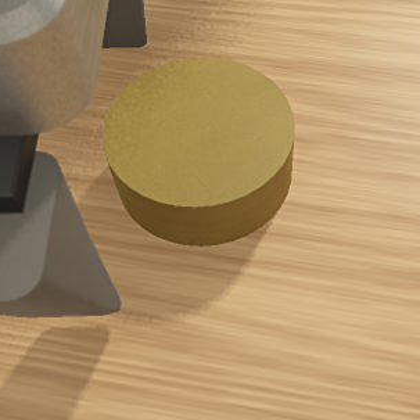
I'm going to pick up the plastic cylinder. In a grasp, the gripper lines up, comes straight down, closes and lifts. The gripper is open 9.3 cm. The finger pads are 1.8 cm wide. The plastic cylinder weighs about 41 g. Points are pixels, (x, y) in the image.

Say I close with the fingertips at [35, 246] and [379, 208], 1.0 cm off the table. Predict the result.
It slips out as the fingers close.
